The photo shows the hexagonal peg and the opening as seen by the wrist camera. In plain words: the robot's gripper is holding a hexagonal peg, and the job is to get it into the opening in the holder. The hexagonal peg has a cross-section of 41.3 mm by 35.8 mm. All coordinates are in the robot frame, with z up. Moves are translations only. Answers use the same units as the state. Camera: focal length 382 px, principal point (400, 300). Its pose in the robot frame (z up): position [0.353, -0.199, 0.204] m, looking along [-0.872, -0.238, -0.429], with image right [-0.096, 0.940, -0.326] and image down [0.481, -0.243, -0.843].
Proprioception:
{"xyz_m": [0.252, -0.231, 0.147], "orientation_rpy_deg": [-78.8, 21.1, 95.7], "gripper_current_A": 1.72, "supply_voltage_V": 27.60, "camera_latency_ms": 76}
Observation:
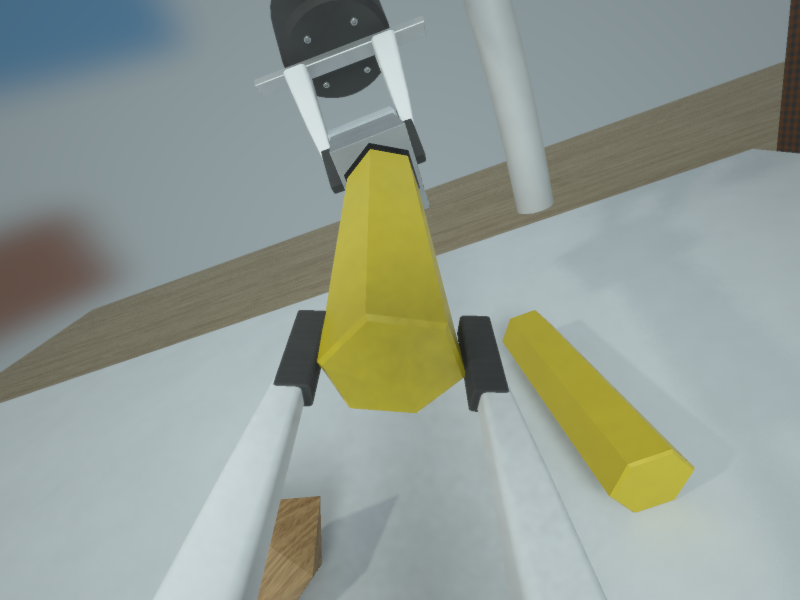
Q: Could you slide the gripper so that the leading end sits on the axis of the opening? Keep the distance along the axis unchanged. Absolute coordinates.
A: [0.252, -0.231, 0.147]
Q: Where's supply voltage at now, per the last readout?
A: 27.60 V
